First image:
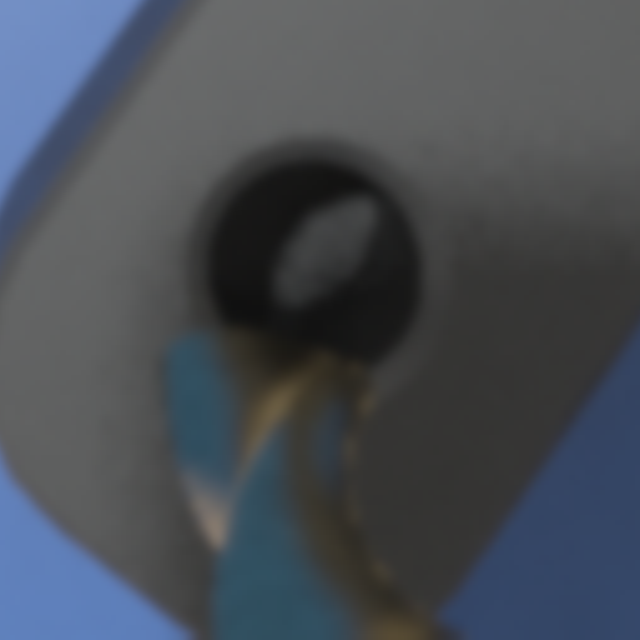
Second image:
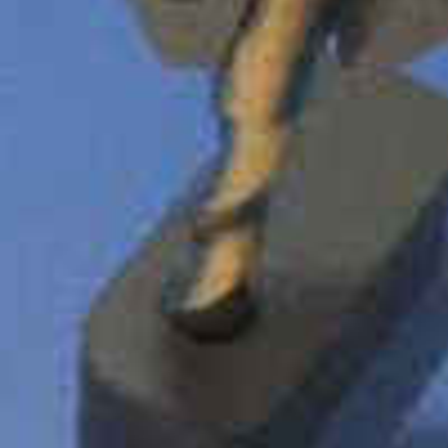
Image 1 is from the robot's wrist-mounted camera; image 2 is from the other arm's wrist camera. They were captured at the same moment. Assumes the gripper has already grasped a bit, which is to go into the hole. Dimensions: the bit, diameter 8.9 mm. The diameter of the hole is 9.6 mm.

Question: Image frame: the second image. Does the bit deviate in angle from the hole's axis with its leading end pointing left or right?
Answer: Left
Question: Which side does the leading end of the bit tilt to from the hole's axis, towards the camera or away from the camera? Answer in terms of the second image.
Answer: Away
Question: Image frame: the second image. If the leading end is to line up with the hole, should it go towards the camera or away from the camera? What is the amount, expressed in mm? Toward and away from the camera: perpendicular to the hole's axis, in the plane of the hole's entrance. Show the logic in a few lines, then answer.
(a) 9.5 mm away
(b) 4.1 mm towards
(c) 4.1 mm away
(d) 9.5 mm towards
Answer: Leading end at (195, 310), hole at (215, 303)
Gap along the axis ≈ 3.9 mm
Pushed straight in, it lands at (193, 331)
Its miss has a component of 30.8 px towards the camera
Scale that way ≈ 7.47 px/mm
Offset = 30.8 / 7.47 = 4.1 mm
=> c
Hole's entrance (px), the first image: (317, 274)
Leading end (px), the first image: (262, 379)
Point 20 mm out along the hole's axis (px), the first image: (367, 360)
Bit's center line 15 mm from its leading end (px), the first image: (309, 542)
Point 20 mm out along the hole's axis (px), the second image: (228, 187)
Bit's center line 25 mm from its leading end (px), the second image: (226, 203)
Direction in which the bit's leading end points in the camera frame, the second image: [0.00, 0.49, 0.87]
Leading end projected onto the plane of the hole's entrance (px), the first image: (255, 362)
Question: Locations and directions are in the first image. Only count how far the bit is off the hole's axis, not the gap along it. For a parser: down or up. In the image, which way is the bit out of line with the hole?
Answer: down
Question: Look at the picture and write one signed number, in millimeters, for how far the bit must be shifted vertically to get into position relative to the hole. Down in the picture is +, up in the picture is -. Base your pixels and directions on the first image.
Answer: -3.7 mm
